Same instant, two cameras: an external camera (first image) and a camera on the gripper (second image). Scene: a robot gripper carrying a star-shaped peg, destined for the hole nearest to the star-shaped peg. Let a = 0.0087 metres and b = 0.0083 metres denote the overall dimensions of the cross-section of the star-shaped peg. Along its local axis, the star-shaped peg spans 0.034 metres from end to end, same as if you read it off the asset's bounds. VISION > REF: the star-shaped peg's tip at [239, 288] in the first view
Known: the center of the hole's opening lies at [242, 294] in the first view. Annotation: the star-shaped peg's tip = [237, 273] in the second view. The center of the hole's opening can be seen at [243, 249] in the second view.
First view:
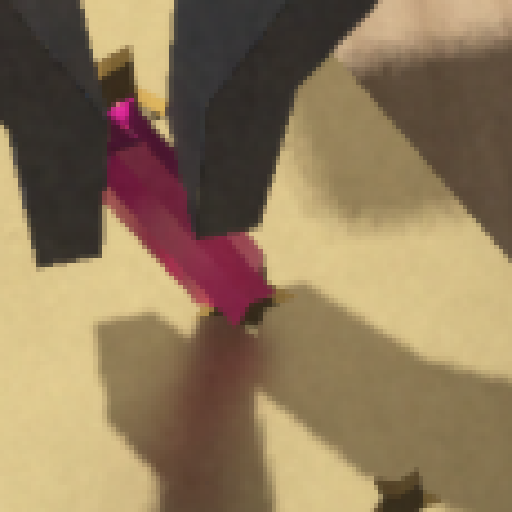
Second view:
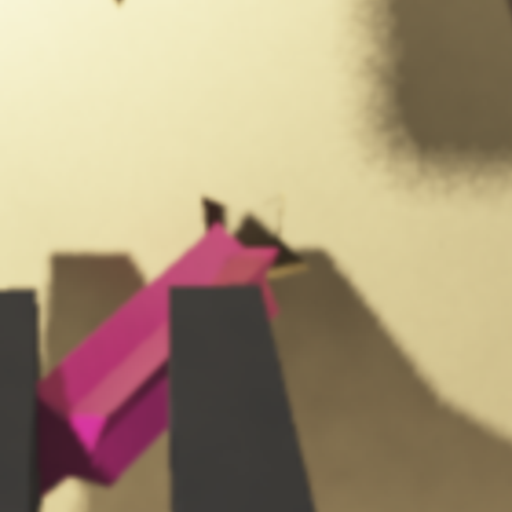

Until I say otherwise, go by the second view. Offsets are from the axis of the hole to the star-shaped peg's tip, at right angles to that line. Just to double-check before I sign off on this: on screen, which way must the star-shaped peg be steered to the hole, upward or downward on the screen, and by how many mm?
Upward, 1 mm
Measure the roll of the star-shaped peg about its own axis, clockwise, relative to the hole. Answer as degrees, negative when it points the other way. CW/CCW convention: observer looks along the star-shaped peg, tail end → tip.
18
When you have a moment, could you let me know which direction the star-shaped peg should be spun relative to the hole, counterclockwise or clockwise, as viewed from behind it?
Counterclockwise
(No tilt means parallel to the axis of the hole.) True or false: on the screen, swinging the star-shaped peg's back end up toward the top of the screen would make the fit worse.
False
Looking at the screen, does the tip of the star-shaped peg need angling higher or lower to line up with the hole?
Lower
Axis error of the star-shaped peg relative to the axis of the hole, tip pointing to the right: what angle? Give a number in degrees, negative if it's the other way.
23
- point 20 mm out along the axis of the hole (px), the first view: [237, 167]
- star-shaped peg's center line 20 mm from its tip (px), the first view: [161, 201]
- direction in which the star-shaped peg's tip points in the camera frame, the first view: [0.34, 0.46, 0.82]
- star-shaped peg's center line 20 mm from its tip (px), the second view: [139, 367]
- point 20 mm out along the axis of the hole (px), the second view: [254, 317]
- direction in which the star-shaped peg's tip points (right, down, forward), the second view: [0.42, -0.35, 0.83]
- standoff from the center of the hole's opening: 3 mm
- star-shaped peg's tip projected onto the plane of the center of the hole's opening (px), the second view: [235, 265]
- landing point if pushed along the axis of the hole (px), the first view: [239, 305]
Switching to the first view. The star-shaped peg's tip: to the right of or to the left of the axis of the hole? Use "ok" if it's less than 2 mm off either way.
ok
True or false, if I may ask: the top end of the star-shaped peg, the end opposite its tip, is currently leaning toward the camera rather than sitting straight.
True
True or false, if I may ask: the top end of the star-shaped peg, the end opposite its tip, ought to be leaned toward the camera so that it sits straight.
False
